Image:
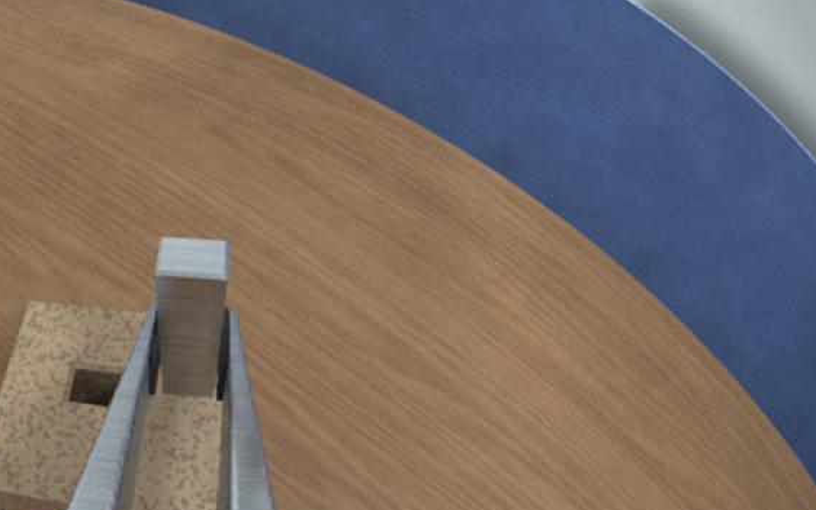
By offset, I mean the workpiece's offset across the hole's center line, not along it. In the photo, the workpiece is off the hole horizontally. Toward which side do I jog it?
The left side
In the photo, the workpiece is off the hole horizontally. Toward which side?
The right side
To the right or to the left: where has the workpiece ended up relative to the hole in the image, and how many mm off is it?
To the right, 28.8 mm
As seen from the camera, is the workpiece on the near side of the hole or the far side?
near
